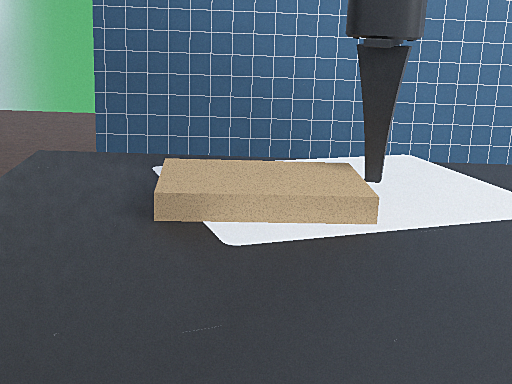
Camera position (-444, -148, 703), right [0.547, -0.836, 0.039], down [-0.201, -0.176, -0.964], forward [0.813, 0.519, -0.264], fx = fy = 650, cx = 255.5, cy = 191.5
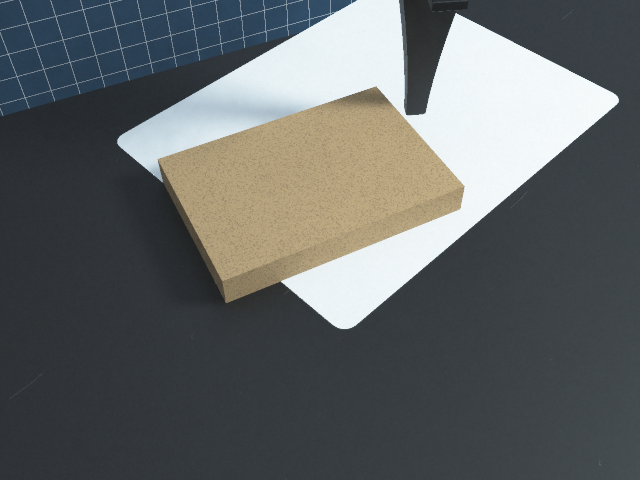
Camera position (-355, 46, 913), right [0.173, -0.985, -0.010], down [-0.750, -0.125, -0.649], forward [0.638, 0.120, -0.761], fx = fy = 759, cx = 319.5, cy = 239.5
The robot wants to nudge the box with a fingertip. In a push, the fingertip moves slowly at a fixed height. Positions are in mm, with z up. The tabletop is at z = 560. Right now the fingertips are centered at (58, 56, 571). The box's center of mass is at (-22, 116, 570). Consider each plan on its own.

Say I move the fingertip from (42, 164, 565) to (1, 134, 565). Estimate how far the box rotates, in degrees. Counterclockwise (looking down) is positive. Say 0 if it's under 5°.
0

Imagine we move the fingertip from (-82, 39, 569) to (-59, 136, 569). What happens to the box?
It slides, and turns clockwise by about 30° (seen from above).

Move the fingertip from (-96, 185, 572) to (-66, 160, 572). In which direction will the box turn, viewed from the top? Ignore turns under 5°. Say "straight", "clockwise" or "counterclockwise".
straight

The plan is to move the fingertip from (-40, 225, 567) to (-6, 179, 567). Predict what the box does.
It slides, and turns clockwise by about 15° (seen from above).

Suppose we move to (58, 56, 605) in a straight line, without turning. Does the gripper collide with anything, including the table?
No

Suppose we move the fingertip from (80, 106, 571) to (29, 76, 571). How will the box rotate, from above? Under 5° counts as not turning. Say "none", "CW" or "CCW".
CW

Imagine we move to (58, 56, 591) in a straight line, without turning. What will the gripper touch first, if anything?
Nothing

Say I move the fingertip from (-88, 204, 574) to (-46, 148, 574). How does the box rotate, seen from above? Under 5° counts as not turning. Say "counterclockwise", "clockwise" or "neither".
neither

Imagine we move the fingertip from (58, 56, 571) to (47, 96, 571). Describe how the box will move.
It slides, and turns counterclockwise by about 15° (seen from above).

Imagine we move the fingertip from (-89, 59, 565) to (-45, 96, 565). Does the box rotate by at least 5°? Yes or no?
No

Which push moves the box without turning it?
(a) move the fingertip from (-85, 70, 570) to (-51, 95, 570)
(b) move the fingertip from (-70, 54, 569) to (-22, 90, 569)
(a)

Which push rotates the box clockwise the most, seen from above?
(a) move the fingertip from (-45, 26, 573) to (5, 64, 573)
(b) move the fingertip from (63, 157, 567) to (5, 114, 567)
(b)
